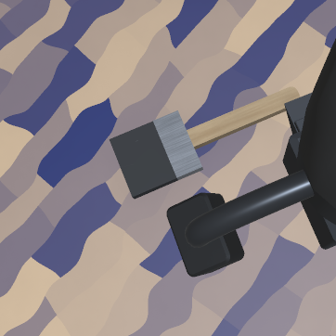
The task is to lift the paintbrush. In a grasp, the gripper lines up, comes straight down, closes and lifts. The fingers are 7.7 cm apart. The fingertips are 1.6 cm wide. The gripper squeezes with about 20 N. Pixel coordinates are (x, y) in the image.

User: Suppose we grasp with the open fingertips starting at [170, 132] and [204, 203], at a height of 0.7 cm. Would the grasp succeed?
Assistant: No.
